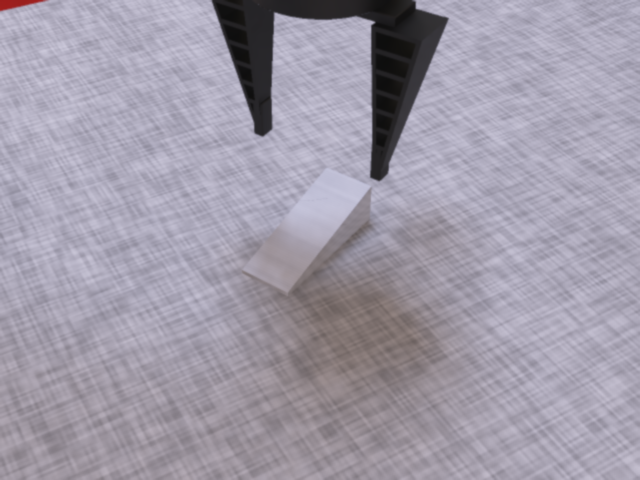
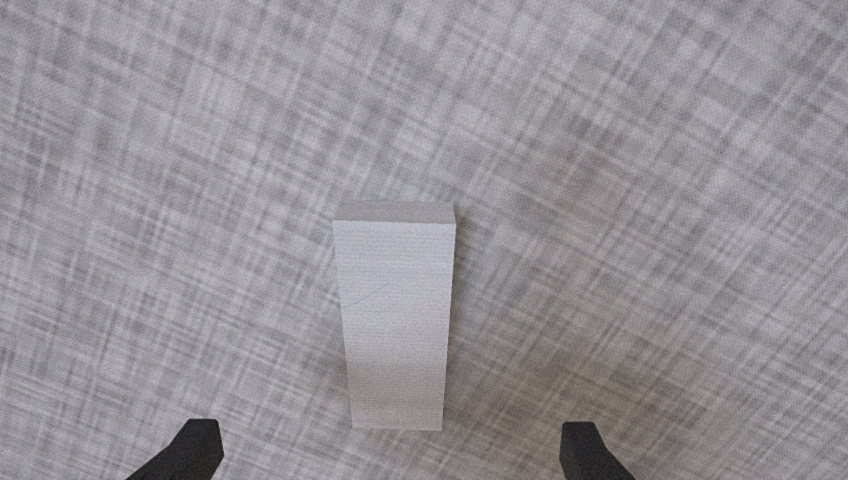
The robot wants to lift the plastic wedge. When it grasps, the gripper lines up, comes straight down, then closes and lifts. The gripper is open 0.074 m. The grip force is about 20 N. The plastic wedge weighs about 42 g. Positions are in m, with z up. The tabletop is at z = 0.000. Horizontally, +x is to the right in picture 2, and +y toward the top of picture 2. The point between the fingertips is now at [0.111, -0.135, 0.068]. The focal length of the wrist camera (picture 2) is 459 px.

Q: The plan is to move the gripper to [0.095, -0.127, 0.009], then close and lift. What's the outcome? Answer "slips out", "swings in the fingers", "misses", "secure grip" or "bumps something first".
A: secure grip

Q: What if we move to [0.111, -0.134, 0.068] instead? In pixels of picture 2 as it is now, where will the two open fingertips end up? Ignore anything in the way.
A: [221, 432] and [560, 435]

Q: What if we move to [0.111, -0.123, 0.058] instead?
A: [234, 366] and [553, 367]

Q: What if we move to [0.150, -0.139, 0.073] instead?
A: [398, 473] and [754, 477]

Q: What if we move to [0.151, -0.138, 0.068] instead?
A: [406, 450] and [747, 453]
